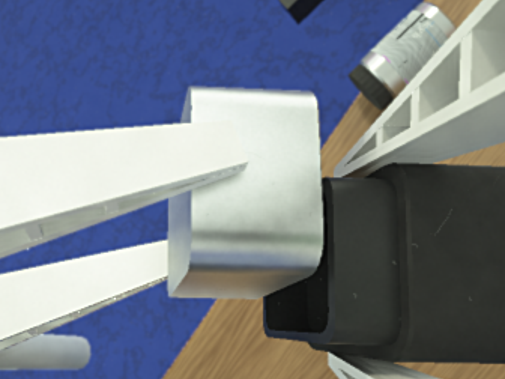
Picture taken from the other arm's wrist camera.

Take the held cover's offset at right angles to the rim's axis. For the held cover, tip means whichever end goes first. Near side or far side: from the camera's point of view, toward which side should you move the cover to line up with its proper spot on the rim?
Near side

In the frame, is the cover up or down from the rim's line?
It's up from the line in the frame.

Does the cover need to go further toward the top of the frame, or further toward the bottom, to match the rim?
Further toward the bottom

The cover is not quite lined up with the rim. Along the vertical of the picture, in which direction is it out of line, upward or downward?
Upward
